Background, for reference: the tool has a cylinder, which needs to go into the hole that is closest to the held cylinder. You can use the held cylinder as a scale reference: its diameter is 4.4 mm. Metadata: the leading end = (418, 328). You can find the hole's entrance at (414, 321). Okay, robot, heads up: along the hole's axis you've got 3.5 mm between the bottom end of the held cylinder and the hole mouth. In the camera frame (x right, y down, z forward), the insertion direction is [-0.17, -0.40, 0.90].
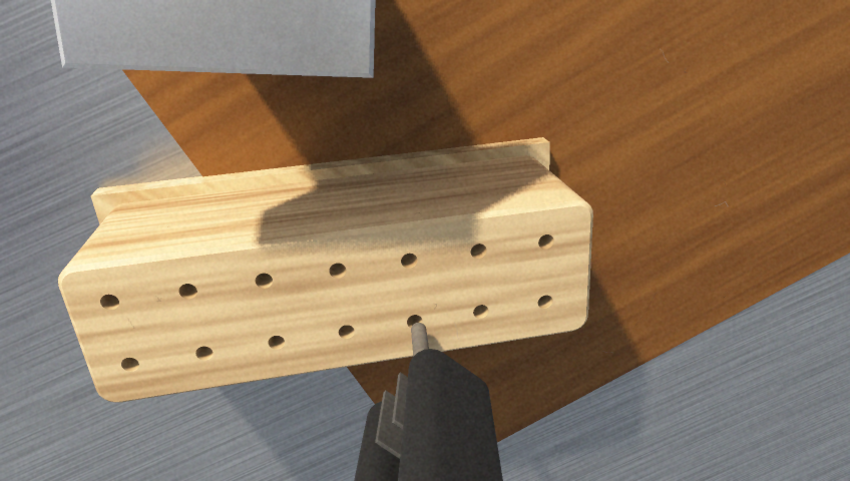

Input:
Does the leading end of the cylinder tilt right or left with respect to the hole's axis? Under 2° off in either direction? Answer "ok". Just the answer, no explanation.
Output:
right
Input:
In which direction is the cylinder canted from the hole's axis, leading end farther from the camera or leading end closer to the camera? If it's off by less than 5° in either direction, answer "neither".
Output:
farther
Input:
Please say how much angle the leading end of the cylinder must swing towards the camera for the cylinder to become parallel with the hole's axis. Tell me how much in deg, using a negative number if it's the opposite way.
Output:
+8
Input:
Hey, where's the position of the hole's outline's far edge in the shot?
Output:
(416, 328)
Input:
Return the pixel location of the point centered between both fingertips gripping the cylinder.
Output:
(427, 406)
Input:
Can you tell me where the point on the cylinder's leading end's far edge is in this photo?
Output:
(420, 335)
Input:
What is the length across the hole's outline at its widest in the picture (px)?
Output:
16
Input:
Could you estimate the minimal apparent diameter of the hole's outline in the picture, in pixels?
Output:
13
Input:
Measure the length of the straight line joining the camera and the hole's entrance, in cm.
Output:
18.2 cm
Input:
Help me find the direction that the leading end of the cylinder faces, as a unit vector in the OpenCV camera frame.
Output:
[-0.06, -0.29, 0.96]
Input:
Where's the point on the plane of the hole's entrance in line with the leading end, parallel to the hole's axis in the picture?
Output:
(416, 322)
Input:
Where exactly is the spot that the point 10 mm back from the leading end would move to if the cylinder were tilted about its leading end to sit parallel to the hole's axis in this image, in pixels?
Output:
(424, 348)
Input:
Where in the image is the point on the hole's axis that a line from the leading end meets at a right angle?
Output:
(416, 327)
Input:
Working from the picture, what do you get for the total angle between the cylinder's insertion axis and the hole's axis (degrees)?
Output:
10
